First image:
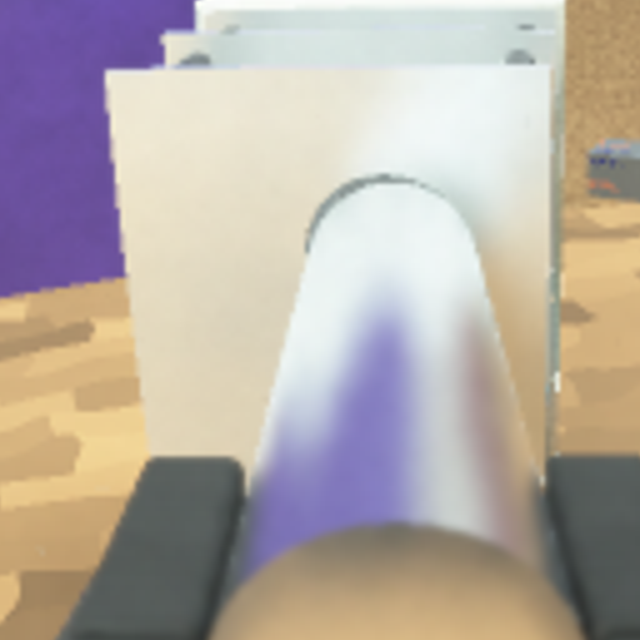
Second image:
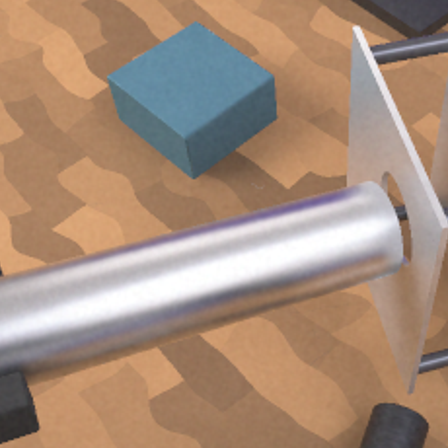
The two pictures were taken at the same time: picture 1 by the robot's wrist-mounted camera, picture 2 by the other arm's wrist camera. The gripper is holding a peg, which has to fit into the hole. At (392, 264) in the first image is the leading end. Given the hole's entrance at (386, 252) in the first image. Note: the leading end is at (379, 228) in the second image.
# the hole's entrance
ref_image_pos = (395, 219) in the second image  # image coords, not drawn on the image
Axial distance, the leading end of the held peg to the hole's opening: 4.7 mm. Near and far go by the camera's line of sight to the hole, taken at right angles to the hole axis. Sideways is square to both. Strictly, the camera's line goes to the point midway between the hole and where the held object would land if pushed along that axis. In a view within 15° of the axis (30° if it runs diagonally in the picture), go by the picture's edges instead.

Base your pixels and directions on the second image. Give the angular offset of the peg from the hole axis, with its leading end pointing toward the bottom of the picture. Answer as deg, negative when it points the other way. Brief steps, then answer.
Leading end at (379, 228)
50 mm back along its center line: (179, 284)
If it were straight, that would be at (174, 274)
The difference has a component of 10.5 px toward the bottom of the picture
At about 4.42 px/mm, that's 10.5 / 4.42 = 2.4 mm
Its tail end leans asin(2.4 / 50) = 3° that way, so its leading end points toward the top of the picture
Final answer: -3
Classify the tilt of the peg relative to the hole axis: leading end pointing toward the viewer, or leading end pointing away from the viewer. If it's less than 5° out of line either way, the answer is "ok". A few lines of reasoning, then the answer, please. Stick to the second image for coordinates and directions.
If it were straight, the peg would be seen about 77° from end-on
It's seen about 67° from end-on
Its tail end leans 77 - 67 = 10° toward the viewer, so its leading end points away from the viewer
Final answer: away
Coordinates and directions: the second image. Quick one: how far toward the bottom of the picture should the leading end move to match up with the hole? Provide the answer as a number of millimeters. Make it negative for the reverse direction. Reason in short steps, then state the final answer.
Leading end at (379, 228), hole at (395, 219)
Gap along the axis ≈ 4.7 mm
Pushed straight in, it lands at (397, 223)
Its miss has a component of 5.2 px toward the bottom of the picture
Scale that way ≈ 4.08 px/mm
Offset = 5.2 / 4.08 = 1.3 mm
Final answer: -1.3
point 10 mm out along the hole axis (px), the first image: (376, 277)
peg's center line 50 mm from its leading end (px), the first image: (393, 376)
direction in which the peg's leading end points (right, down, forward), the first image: [-0.01, -0.34, 0.94]
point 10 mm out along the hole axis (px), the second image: (356, 227)
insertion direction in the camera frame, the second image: [0.96, -0.21, 0.19]
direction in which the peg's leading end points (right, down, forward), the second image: [0.90, -0.24, 0.36]
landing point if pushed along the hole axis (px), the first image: (397, 253)
